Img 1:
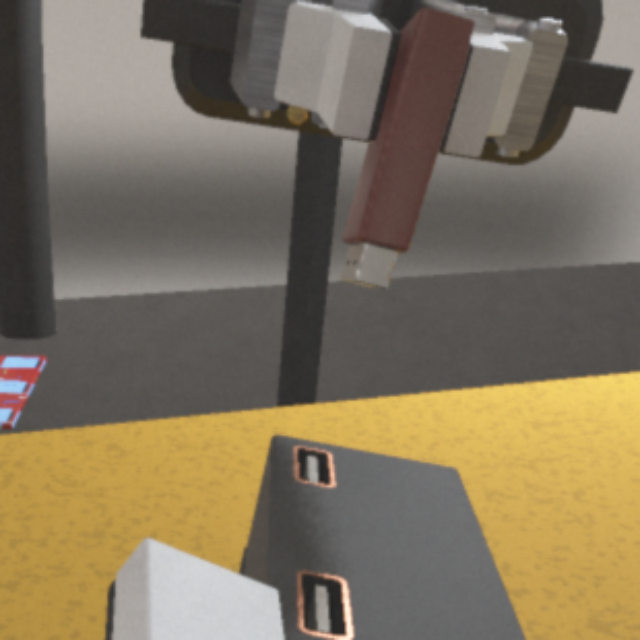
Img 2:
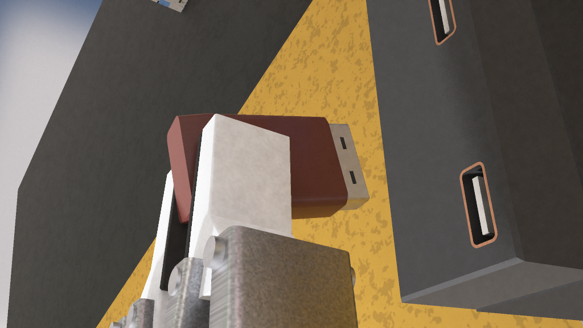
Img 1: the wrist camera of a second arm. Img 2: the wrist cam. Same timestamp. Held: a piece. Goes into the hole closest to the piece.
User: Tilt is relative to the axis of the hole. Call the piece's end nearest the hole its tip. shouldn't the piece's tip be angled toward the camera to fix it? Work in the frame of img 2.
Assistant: yes
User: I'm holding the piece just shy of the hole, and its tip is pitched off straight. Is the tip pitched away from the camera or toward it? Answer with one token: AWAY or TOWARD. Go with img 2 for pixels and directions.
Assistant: AWAY
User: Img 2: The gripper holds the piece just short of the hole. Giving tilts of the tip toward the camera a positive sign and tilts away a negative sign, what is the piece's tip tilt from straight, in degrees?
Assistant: -2.8°
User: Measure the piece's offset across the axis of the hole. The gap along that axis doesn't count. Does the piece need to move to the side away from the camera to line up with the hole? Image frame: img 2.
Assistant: No
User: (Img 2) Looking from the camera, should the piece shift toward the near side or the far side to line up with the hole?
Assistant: Near side
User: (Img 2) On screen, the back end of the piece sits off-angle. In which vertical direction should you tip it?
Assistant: Up
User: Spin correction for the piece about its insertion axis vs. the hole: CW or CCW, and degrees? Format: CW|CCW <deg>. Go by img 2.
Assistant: CW 2.3
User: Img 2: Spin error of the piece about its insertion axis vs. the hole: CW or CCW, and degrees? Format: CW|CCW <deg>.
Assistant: CCW 2.3
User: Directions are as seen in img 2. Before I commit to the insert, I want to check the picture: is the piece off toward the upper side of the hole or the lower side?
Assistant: It's off toward the upper side in the picture.
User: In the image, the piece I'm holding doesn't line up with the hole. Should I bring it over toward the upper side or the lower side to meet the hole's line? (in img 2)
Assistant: lower
